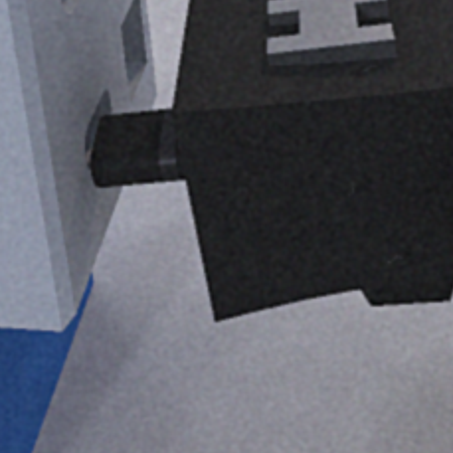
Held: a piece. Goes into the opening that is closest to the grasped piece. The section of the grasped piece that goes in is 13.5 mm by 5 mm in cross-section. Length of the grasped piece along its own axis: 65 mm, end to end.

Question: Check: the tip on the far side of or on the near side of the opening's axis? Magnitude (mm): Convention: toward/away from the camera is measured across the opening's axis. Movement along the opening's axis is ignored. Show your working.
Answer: Tip at (98, 151), opening at (98, 128)
Gap along the axis ≈ 0.9 mm
Pushed straight in, it lands at (92, 150)
Its miss has a component of 5.7 px to the near side
Scale that way ≈ 1.91 px/mm
Offset = 5.7 / 1.91 = 3.0 mm
Answer: 3.0 mm to the near side

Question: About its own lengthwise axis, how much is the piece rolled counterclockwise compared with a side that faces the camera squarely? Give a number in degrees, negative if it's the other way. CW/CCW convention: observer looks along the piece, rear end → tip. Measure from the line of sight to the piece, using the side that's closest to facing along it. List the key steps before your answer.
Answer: Across its tip, its midline runs from (95, 136) to (102, 165)
Square to the camera, that would run from (96, 133) to (100, 168)
So it's rolled about 31° counterclockwise
Answer: 31

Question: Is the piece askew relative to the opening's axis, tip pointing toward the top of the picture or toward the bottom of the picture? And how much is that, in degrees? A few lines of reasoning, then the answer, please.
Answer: Tip at (98, 151)
30 mm back along its center line: (326, 128)
If it were straight, that would be at (327, 157)
The difference has a component of 29.3 px toward the top of the picture
At about 7.9 px/mm, that's 29.3 / 7.9 = 3.7 mm
Its rear end leans asin(3.7 / 30) = 7° that way, so its tip points toward the bottom of the picture
Answer: 7° down
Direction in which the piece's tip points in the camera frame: [-0.97, 0.12, 0.23]
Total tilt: 7°
